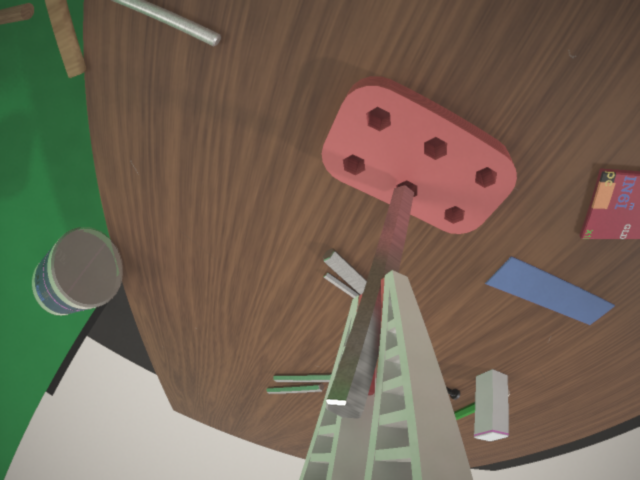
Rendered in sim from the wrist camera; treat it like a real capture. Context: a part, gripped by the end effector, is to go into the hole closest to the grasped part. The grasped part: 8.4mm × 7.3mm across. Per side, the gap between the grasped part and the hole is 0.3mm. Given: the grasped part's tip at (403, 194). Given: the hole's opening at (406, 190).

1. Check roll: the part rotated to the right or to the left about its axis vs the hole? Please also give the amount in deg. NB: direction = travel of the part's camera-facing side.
9.9 degrees right
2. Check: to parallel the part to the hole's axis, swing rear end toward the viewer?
no
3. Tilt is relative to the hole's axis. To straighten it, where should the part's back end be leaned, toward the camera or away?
It should be leaned away from the camera.
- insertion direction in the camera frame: [0.24, -0.69, 0.69]
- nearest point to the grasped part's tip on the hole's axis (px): (406, 196)
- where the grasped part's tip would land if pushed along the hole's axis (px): (403, 188)
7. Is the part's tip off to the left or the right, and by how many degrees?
The right, 4.3°
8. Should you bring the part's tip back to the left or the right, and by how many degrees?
The left, 4.3°
